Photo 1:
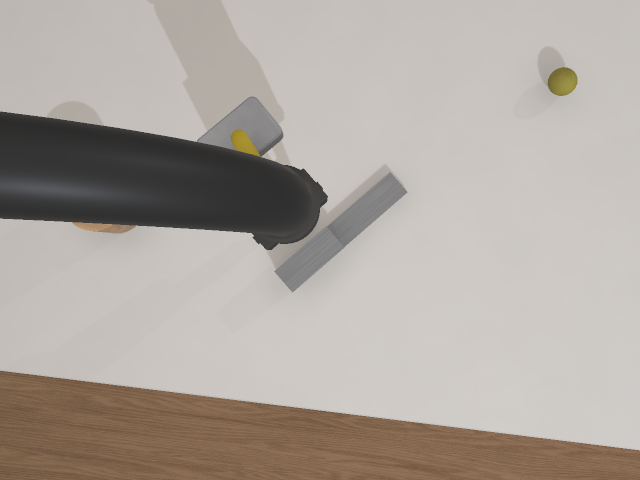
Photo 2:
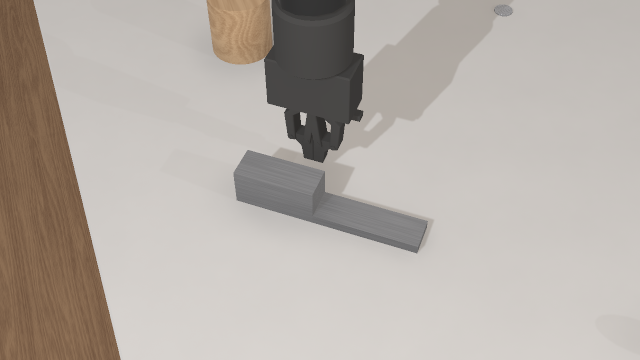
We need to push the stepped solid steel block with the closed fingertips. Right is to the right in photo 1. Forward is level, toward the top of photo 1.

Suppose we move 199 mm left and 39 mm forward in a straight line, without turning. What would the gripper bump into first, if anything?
The wooden cylinder
